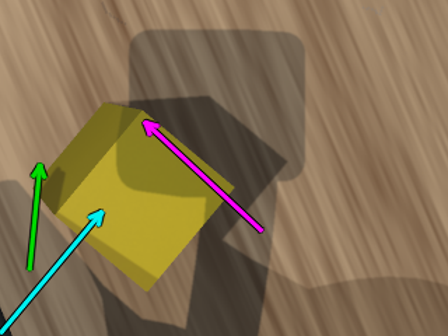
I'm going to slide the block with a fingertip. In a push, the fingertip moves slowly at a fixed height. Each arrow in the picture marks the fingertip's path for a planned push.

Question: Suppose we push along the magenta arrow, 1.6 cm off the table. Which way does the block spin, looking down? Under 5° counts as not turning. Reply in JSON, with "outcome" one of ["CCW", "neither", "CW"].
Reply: {"outcome": "CCW"}
